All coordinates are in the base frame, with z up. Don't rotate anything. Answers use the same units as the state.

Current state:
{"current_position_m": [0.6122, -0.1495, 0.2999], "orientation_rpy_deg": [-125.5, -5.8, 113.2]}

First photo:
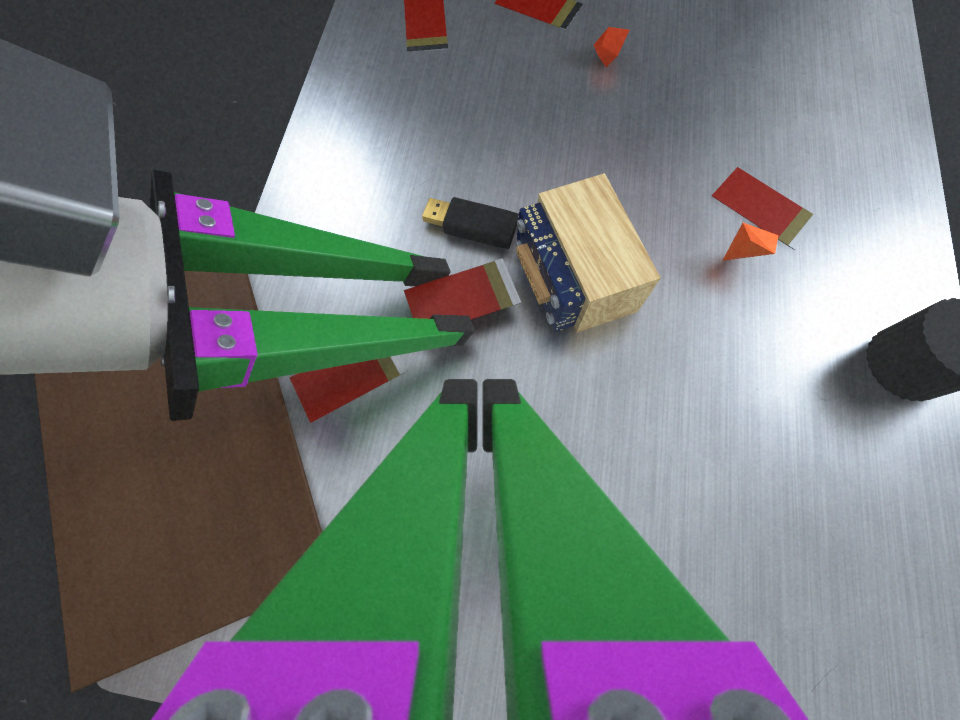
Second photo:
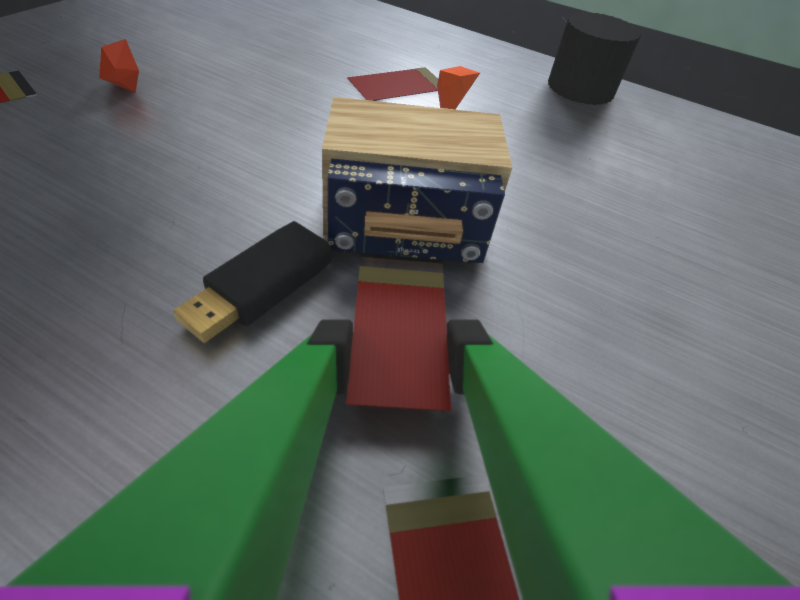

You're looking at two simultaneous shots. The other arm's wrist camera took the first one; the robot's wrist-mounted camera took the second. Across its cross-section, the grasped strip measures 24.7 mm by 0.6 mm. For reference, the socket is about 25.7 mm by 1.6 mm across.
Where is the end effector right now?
[0.6122, -0.1495, 0.2999]
